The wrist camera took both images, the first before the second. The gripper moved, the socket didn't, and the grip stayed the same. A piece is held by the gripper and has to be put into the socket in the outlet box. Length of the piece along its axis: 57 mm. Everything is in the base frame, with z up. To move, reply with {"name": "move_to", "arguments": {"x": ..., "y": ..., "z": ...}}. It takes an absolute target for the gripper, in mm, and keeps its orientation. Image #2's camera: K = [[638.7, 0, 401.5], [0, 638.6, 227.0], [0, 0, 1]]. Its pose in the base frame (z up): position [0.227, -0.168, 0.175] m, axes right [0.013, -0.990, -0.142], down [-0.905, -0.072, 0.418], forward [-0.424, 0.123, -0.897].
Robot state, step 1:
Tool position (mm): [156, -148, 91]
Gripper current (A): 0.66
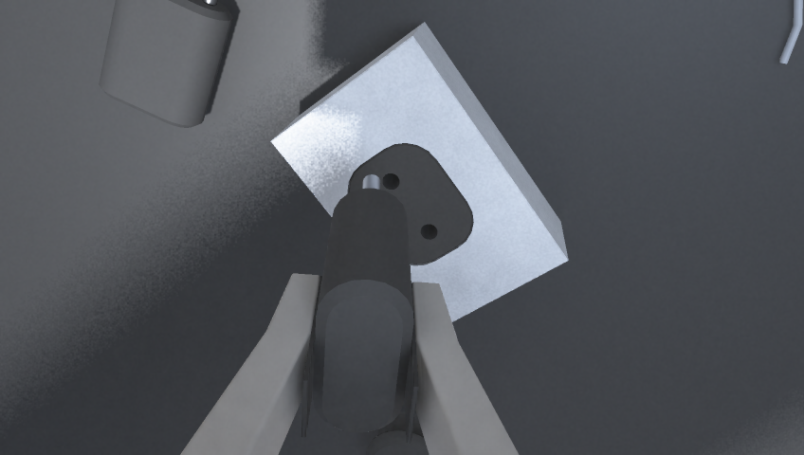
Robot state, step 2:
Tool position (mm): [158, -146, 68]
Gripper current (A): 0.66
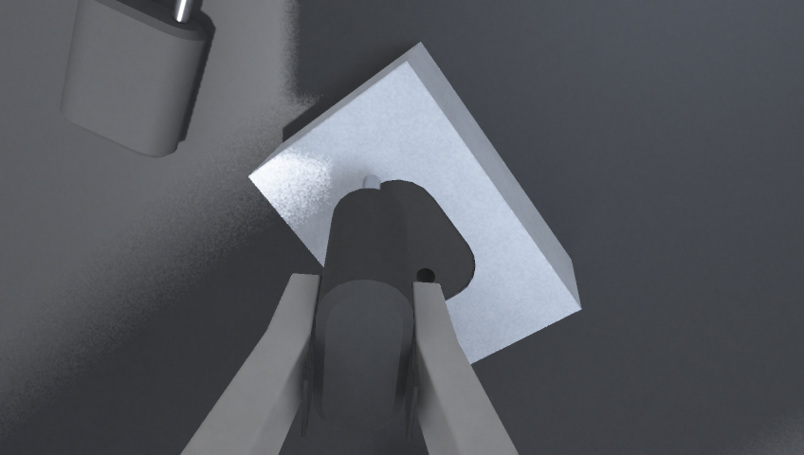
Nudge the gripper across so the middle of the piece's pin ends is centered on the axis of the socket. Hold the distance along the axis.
{"name": "move_to", "arguments": {"x": 147, "y": -155, "z": 68}}
